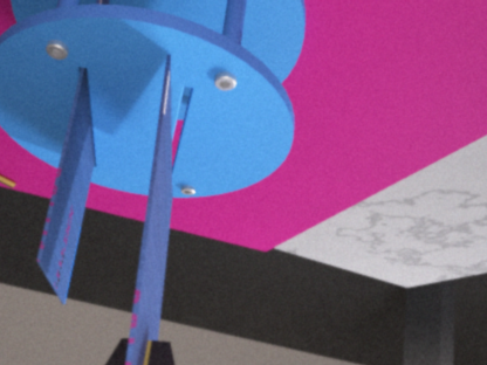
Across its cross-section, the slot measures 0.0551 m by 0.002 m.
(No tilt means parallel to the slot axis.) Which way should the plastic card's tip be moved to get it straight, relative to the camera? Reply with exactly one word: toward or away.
toward
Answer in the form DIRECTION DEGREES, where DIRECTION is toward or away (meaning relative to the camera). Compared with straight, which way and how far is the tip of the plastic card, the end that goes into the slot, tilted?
away 14.6
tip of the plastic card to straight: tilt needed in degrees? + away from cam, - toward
-14.6°
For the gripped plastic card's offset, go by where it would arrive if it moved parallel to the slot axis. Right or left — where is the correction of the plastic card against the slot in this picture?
Right
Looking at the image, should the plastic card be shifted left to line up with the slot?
No
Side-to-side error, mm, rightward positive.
-2 mm
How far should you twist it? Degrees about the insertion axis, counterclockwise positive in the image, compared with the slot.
-8.4
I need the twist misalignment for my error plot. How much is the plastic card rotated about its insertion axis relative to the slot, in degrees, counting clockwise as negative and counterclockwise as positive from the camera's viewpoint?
8.4°
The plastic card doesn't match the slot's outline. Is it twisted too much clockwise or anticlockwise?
anticlockwise
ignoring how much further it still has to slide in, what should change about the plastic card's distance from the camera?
make it farther
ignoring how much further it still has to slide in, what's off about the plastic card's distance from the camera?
it's too close
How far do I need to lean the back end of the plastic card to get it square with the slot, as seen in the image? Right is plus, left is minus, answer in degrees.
-2.5°
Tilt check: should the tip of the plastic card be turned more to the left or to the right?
right
